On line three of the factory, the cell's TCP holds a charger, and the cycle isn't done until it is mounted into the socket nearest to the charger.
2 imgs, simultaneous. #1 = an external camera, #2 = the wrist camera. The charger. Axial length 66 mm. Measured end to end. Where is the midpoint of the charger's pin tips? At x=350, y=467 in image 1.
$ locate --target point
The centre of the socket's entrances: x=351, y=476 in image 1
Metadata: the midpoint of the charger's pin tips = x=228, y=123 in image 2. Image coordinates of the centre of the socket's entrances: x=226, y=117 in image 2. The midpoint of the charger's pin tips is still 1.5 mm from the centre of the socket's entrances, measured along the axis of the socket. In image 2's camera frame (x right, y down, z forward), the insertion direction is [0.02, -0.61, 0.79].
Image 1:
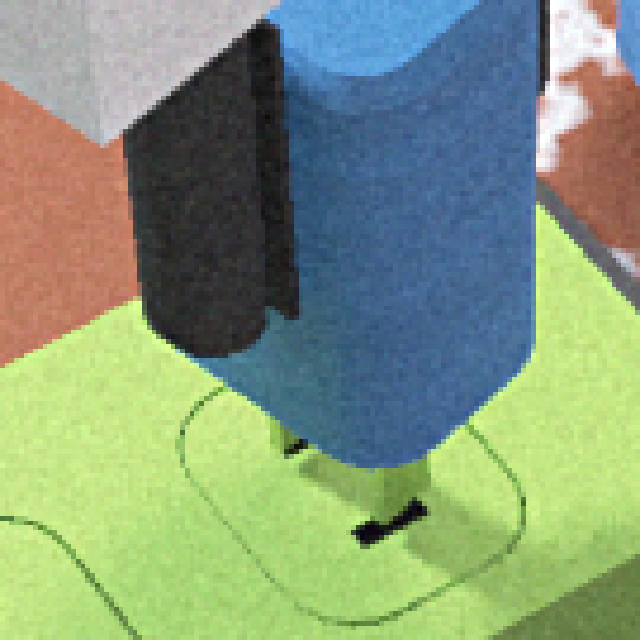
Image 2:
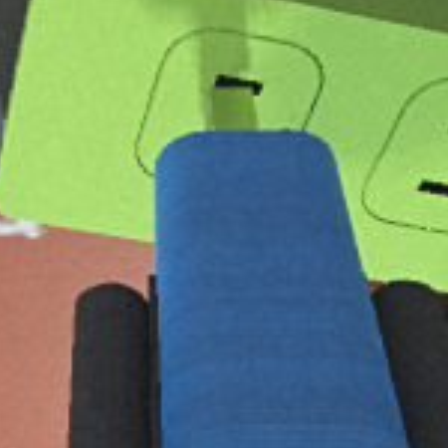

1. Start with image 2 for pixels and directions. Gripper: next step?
Turn the charger 14 deg clockwise, as seen from its rear end. Then guide it straight in.
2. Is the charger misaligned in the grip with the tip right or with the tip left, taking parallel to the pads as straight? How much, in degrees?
0 deg
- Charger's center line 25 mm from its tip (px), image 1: x=340, y=285
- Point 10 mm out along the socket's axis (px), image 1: x=350, y=407
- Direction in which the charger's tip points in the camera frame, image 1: [0.04, 0.55, 0.83]
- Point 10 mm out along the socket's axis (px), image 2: x=232, y=158
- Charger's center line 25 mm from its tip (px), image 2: x=243, y=241
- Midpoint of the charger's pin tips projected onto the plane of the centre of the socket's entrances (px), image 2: x=227, y=117
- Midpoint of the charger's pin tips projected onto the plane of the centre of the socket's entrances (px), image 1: x=350, y=477
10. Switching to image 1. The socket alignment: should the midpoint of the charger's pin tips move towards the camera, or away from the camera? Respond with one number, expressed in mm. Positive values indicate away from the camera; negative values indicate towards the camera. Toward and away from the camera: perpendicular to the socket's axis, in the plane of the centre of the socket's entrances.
0
